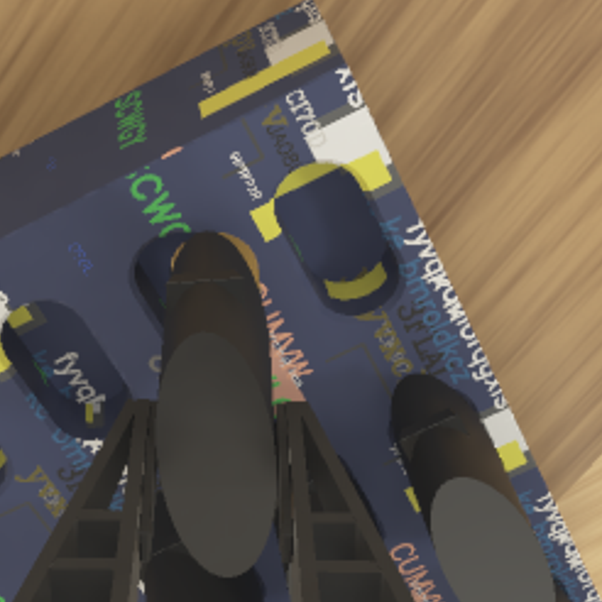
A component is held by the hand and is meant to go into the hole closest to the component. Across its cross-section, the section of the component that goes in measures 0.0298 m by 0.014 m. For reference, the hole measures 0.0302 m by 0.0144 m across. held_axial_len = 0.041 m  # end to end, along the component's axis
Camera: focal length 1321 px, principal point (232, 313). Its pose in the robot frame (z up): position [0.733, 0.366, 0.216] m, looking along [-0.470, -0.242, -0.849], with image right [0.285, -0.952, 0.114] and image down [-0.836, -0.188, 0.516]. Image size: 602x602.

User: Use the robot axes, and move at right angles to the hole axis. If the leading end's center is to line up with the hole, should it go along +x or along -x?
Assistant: -x
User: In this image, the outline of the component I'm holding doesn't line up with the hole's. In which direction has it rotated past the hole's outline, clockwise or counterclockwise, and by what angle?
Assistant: Clockwise, 21.6°.
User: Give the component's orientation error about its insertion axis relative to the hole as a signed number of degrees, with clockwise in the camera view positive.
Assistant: 21.6°
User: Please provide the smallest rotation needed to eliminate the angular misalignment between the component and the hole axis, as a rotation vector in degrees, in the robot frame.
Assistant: [7, 0, 0]
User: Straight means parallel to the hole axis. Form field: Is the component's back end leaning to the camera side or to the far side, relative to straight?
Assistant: The back end leans 2.4° to the camera side.
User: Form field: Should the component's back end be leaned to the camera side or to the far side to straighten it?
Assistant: The back end should be leaned 2.4° to the far side.
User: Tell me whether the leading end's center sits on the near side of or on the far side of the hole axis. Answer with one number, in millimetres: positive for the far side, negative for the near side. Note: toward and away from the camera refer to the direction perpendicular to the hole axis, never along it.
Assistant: -1.2
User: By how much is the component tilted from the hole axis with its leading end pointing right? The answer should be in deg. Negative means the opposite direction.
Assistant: 6.2
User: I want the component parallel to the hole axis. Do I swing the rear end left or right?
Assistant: Right
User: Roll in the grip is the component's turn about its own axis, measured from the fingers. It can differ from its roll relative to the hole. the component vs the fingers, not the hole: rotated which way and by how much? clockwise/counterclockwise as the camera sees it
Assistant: counterclockwise, 5.8°
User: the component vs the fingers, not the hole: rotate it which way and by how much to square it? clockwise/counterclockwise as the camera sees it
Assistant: clockwise, 5.8°
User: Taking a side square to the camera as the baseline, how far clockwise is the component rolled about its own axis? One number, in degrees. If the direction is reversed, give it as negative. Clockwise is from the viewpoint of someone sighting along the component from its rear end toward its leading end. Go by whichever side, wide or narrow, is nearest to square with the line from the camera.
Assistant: -5.8
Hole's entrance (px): (201, 311)
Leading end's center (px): (219, 310)
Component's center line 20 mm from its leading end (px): (218, 377)
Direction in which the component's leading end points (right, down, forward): [0.00, -0.50, 0.87]
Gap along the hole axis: 2.6 mm
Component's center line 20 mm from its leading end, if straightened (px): (233, 379)
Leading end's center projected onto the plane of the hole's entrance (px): (217, 302)
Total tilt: 6.6 deg
